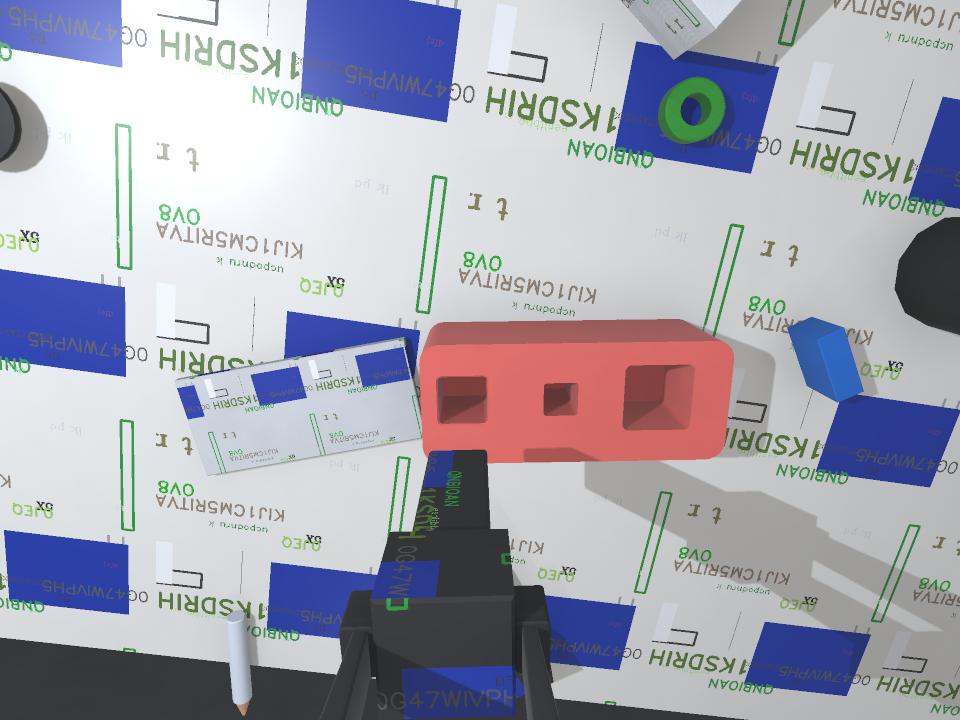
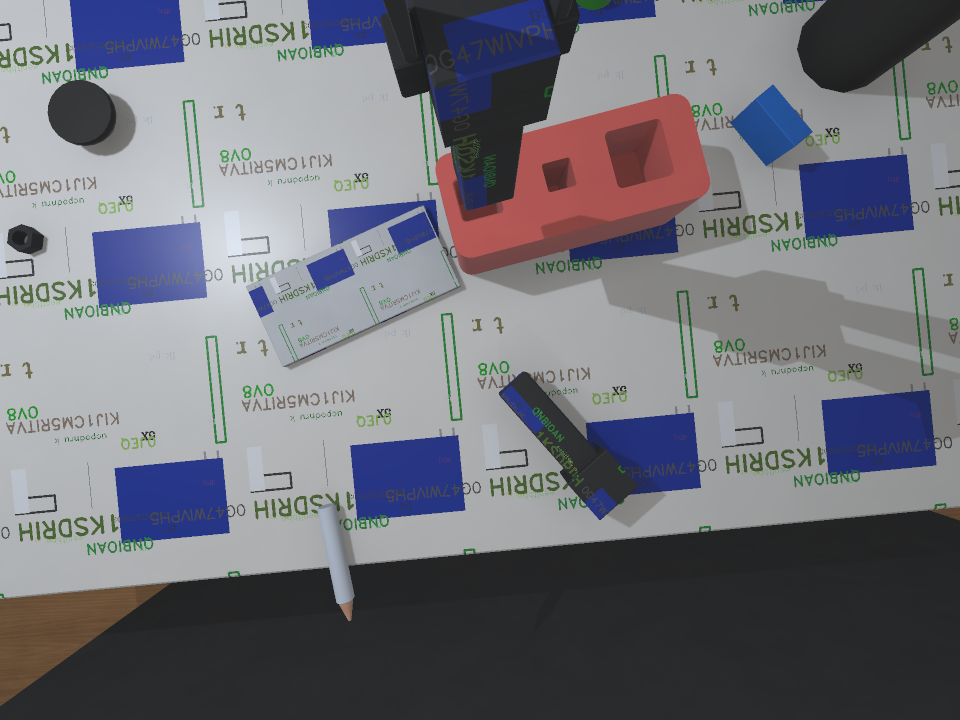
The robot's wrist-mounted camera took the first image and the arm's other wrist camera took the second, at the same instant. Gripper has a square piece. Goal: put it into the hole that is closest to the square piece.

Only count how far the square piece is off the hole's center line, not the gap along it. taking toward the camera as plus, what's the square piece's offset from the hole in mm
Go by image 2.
+14.7 mm
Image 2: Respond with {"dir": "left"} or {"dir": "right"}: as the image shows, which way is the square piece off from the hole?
{"dir": "right"}
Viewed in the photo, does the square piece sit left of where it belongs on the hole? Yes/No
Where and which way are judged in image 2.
No
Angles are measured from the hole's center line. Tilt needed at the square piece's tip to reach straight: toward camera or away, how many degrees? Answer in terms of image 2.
Away, 2°
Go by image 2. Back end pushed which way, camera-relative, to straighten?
Toward the camera.
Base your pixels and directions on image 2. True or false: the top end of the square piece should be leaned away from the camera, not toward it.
False
